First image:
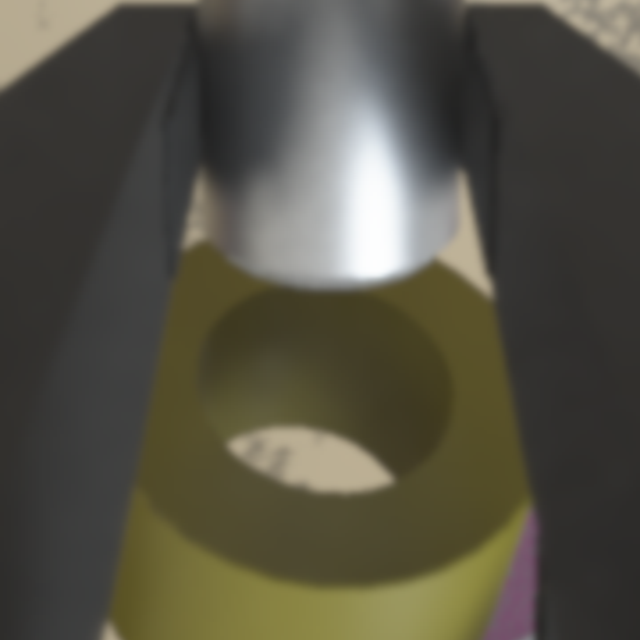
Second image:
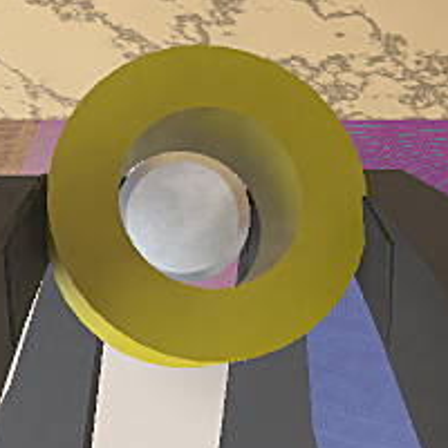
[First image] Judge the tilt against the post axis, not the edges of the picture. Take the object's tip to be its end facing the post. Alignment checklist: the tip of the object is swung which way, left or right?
right
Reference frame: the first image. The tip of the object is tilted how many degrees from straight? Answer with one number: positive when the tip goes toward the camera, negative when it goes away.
+19°
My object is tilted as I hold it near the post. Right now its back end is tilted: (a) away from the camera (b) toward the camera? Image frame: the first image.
a
